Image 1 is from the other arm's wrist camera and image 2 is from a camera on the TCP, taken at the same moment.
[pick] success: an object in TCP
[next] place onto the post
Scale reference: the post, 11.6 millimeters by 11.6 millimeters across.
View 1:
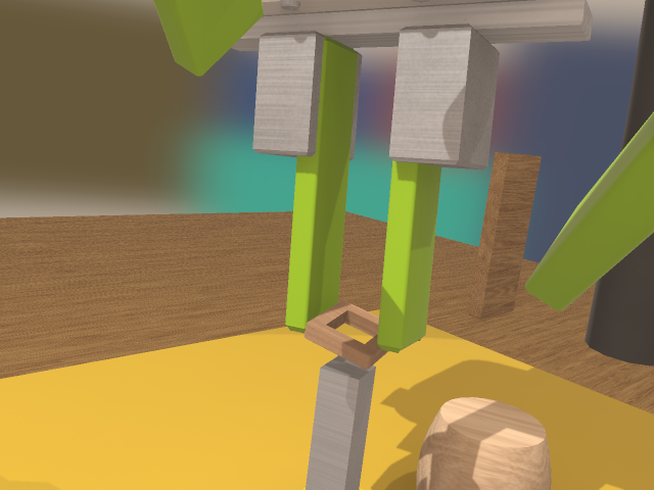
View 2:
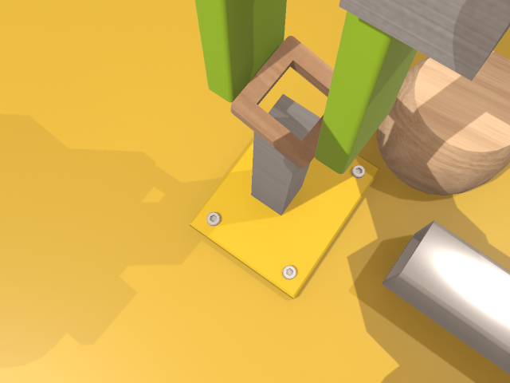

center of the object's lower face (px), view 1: (352, 339)
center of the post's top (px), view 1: (348, 367)
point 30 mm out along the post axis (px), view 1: (362, 261)
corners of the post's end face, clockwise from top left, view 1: (320, 367), (338, 355), (376, 366), (359, 379)
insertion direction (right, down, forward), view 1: [-0.11, 0.97, 0.20]
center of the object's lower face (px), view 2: (294, 105)
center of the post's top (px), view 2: (289, 126)
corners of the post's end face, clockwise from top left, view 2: (282, 93), (325, 120), (296, 159), (254, 131)
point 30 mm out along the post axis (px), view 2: (304, 54)
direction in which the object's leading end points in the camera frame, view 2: [-0.07, 0.09, 0.99]
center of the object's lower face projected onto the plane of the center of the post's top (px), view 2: (291, 119)
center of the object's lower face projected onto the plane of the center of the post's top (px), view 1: (349, 364)
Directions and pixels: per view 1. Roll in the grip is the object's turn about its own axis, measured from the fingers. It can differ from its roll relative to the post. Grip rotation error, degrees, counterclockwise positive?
-3°
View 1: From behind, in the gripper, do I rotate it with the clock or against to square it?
against
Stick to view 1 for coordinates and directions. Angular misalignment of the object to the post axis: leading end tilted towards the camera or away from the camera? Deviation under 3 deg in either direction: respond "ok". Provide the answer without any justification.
away
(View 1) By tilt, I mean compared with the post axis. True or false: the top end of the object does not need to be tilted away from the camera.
False
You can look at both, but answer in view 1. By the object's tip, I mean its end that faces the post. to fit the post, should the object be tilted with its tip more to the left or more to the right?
right
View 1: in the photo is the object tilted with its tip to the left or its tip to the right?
left
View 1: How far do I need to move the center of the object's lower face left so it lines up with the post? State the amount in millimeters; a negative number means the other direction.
0.1
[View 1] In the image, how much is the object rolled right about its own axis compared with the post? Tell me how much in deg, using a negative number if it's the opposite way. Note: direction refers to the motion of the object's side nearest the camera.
-3
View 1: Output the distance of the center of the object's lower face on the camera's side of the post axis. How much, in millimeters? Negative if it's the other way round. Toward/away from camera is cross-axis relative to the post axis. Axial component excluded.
-1.6
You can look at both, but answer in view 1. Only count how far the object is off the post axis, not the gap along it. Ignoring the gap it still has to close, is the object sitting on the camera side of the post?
No
